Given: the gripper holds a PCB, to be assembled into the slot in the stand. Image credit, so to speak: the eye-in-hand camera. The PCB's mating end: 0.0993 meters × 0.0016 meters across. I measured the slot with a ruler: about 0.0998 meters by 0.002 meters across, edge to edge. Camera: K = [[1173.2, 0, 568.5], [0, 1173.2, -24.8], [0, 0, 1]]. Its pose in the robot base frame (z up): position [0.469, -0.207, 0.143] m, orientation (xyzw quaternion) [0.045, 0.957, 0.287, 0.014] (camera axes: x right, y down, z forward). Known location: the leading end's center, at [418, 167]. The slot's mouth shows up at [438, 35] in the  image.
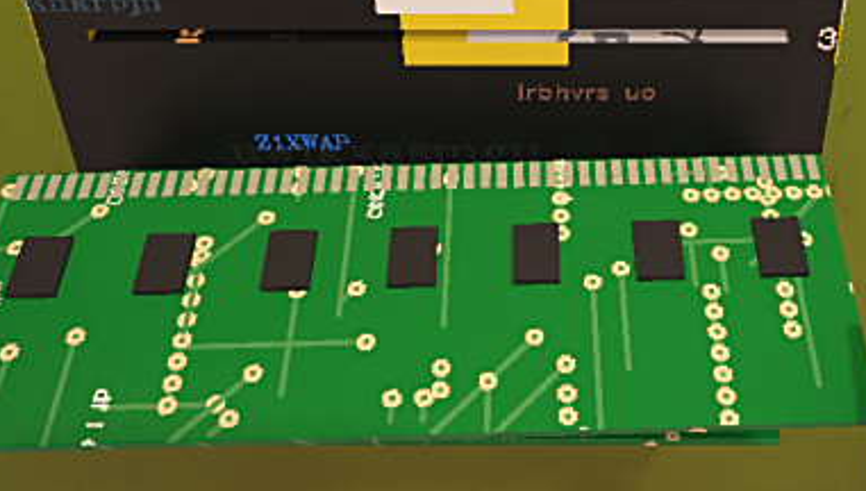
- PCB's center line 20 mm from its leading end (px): [407, 311]
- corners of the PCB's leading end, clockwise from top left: [29, 172], [799, 153], [797, 161], [33, 181]
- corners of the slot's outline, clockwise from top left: [102, 30], [774, 30], [772, 41], [105, 41]
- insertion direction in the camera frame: [0.00, -0.55, 0.83]
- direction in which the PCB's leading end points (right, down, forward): [-0.03, -0.68, 0.73]
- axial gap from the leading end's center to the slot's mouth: 27.2 mm
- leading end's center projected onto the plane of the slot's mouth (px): [438, 36]
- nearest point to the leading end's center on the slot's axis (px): [418, 166]
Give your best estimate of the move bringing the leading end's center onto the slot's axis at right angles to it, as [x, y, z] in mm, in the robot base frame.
[0.0, -0.1, 0.0]
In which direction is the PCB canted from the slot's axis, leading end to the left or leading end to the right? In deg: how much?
left, 4°
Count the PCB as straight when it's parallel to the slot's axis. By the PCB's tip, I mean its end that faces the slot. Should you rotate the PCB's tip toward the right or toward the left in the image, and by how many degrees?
Toward the right, 4°
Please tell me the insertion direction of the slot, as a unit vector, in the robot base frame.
[0.00, 0.00, -1.00]
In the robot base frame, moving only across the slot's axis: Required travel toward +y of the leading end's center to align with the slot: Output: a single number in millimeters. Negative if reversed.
-0.1
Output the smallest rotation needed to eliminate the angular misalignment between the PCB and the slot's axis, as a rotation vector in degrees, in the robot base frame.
[10, 1, 0]
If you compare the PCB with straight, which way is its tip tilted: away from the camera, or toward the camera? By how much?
Toward the camera, 9 degrees
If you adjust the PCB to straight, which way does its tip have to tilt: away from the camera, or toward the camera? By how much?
Away from the camera, 9 degrees
